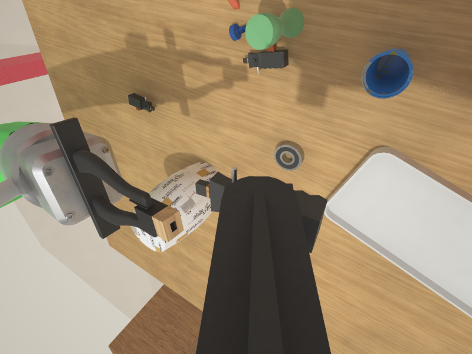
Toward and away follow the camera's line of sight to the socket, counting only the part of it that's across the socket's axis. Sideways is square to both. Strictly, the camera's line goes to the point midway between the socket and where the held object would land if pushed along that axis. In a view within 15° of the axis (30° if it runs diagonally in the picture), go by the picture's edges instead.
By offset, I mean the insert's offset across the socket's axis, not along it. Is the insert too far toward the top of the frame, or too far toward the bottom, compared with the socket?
Too far toward the top

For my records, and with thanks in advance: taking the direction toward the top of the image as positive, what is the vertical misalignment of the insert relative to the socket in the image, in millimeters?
+20.0 mm

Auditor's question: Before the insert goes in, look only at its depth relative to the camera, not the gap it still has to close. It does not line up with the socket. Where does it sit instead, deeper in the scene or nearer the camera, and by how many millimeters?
Nearer the camera, 23.9 mm

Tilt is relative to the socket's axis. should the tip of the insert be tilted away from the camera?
yes

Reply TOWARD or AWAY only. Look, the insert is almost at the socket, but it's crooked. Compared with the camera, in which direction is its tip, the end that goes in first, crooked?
TOWARD

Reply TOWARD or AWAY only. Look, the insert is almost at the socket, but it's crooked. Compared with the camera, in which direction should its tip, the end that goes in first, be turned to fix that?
AWAY
